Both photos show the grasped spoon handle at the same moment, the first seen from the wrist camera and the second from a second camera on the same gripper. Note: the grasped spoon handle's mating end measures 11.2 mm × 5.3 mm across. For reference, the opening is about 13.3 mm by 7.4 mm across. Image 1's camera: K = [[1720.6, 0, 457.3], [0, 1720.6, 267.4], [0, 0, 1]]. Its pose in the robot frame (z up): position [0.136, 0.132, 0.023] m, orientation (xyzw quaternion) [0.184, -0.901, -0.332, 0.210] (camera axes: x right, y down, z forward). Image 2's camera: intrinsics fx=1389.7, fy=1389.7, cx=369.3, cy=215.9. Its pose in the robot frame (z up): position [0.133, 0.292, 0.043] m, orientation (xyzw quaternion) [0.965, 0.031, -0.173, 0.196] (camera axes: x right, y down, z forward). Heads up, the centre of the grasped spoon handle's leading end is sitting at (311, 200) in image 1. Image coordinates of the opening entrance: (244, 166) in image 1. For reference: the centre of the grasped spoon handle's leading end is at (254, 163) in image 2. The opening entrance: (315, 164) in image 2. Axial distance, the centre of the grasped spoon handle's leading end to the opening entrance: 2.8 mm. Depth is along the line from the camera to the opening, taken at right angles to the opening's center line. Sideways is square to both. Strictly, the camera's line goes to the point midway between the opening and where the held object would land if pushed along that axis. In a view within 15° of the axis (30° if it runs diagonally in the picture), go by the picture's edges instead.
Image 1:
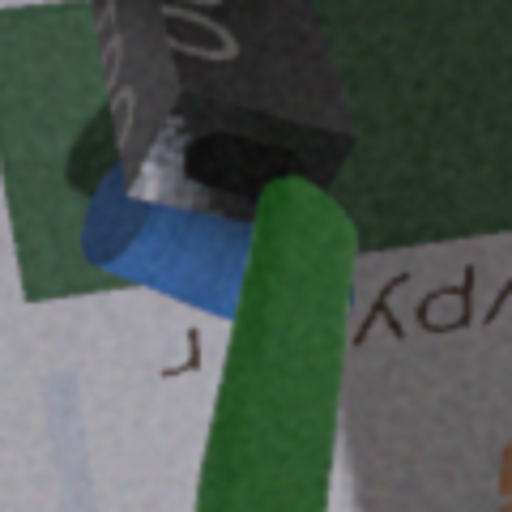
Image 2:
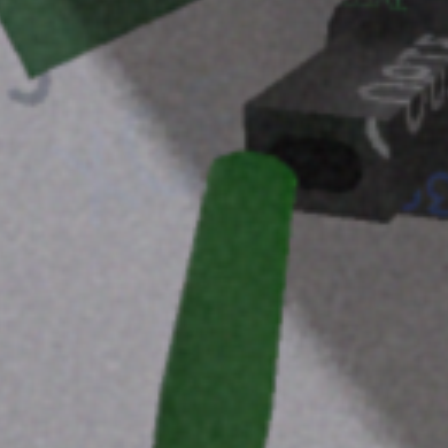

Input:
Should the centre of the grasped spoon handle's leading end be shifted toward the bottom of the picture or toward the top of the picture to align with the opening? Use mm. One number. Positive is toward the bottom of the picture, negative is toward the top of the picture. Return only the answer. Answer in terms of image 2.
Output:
5.1
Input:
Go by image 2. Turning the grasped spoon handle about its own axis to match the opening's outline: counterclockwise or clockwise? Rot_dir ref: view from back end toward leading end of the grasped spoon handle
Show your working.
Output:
Across its leading end, its midline runs from (228, 158) to (279, 168)
Matched to the opening, that would run from (228, 164) to (280, 162)
So it's rolled about 14° clockwise
Final answer: Counterclockwise
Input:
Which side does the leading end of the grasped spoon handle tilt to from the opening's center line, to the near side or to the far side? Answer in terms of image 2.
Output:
Far side
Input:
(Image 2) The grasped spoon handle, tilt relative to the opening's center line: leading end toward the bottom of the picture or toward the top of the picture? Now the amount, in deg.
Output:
Up, 18°
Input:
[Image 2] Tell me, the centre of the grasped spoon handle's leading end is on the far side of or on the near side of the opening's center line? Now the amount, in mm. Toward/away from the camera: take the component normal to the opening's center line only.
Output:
Far side, 5.3 mm
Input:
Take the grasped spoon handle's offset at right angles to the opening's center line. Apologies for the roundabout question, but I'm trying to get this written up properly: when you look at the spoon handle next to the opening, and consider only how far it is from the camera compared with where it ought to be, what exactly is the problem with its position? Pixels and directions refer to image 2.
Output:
It's too far from the camera
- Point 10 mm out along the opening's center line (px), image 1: (261, 230)
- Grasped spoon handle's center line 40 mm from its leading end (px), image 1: (276, 414)
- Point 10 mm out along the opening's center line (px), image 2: (284, 191)
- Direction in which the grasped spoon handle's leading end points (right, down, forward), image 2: [0.00, -0.49, 0.87]
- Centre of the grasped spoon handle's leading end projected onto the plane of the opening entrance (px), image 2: (263, 156)
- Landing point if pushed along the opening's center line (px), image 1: (306, 183)
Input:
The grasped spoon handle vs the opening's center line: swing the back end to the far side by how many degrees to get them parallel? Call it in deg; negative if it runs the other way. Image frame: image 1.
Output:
17
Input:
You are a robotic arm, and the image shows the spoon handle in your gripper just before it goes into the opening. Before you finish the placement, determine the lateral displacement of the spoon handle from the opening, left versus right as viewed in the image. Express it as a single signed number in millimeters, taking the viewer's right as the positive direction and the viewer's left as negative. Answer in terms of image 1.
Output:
+5.8 mm
